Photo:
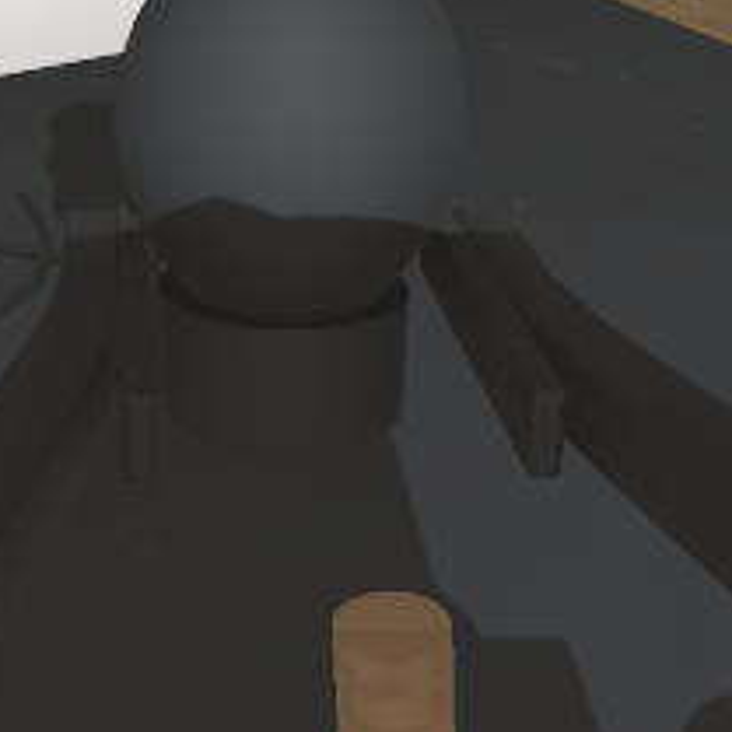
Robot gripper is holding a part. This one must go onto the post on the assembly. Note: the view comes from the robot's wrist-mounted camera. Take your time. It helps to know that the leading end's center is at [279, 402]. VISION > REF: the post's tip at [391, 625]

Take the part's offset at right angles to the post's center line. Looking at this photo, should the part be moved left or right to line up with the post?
It should be moved right.

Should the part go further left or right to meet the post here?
right

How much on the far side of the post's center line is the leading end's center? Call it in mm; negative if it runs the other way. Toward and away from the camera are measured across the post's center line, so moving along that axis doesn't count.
-1

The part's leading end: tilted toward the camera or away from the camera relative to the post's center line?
Toward

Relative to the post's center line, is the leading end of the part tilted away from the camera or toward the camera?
Toward
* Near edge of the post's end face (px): [395, 661]
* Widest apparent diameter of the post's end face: 119 px
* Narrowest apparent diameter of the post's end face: 70 px
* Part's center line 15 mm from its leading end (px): [284, 228]
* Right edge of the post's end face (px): [451, 623]
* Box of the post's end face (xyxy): [332, 591, 451, 661]
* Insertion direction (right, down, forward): [0.10, 0.91, 0.40]
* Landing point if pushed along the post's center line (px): [294, 635]
